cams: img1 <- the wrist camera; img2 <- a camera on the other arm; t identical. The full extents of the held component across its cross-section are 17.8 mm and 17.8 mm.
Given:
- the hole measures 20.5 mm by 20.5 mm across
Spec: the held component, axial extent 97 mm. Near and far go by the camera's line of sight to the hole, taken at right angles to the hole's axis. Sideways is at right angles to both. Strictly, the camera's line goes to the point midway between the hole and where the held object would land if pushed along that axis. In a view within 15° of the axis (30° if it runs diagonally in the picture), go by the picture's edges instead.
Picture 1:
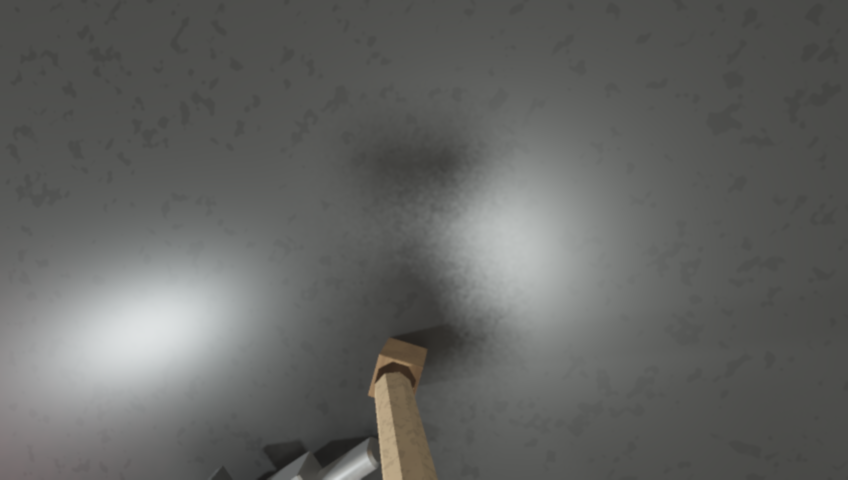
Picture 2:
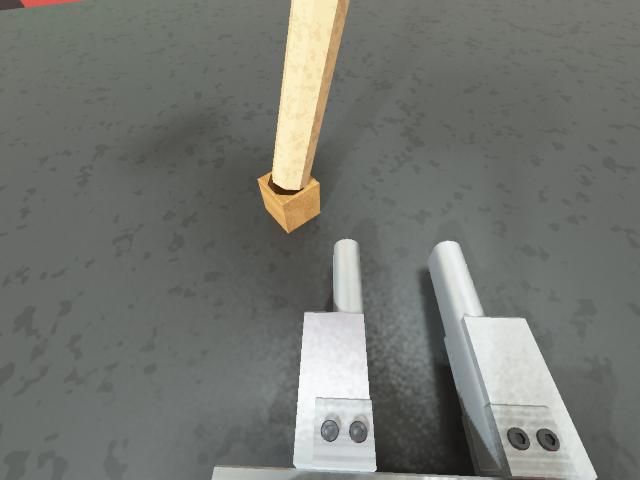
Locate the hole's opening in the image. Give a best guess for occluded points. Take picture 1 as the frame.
(395, 381)

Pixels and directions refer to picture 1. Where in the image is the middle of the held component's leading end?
(392, 389)

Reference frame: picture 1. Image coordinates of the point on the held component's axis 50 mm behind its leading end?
(406, 464)

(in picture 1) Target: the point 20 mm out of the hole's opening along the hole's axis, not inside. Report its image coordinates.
(387, 402)

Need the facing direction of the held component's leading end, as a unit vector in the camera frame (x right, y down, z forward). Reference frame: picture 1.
[-0.20, -0.16, 0.97]

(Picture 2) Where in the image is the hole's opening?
(288, 180)

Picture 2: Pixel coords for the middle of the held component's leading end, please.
(289, 179)

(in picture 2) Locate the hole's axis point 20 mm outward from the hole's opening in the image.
(282, 149)

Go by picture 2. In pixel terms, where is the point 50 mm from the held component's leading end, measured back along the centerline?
(308, 71)

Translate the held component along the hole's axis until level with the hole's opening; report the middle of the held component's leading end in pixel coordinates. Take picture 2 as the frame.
(290, 183)

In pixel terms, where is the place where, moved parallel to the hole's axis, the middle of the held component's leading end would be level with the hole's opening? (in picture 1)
(393, 386)

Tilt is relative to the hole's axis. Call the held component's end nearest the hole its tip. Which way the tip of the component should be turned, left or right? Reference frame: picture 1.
It should be turned to the right.

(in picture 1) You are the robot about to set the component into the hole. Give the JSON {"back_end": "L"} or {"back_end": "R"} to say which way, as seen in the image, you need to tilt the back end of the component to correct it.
{"back_end": "L"}

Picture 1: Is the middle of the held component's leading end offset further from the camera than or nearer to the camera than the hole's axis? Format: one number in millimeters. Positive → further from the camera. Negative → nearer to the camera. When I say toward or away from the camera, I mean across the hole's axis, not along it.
2.4

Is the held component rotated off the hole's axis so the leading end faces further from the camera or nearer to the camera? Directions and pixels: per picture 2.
Nearer

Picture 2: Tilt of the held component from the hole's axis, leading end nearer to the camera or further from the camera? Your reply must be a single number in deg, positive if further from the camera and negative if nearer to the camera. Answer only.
-8
